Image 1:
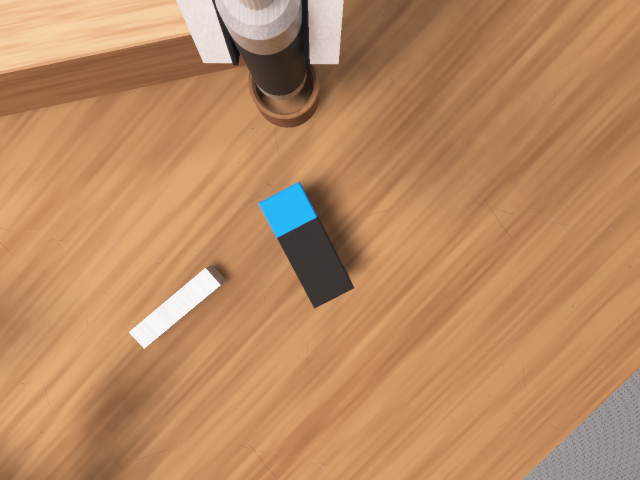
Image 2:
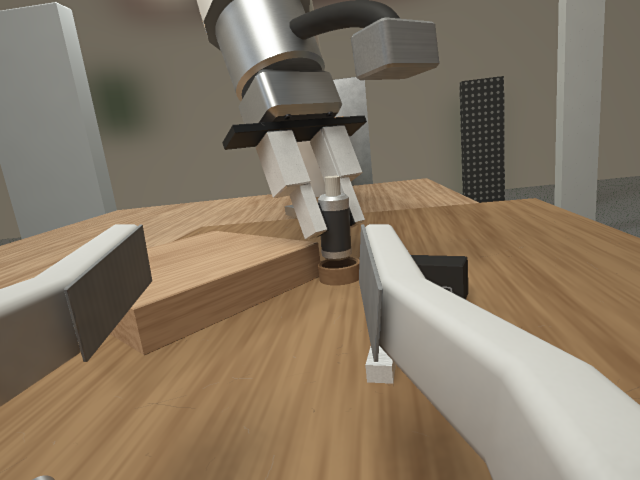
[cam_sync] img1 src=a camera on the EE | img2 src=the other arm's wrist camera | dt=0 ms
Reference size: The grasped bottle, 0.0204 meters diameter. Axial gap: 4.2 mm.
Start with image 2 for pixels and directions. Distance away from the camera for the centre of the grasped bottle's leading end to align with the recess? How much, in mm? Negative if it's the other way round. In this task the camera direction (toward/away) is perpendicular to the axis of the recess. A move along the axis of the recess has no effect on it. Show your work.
Image 2: bottom at [336, 256], recess at [338, 262]
Image 1: bottom at [280, 74], recess at [284, 81]
Let g be the gap along the axis, d the offset away from image 2's camera, and s the offset to the right in image 2
s ≈ -1.0 mm
In image 2 it looks 4.1 mm out along the axis: 0.96 g + 0.29 d = 4.1
In image 1 it looks -0.5 mm across the axis (right is positive): 0.78 d + 0.63 s = -0.5
Solving: g = 4.2 mm, d = 0.2 mm
Final answer: -0.2
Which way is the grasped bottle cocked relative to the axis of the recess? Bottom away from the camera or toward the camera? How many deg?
2° away
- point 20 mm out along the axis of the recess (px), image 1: [276, 51]
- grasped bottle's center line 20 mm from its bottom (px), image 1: [272, 44]
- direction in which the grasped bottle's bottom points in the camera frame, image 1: [-0.02, -0.13, 0.99]
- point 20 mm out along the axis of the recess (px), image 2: [336, 234]
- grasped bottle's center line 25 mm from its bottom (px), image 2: [334, 221]
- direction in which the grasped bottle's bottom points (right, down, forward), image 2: [0.07, 0.96, 0.27]
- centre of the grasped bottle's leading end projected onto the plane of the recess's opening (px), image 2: [337, 262]
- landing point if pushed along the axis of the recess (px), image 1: [282, 79]
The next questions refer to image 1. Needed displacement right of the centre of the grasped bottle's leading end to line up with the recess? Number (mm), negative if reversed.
0.5
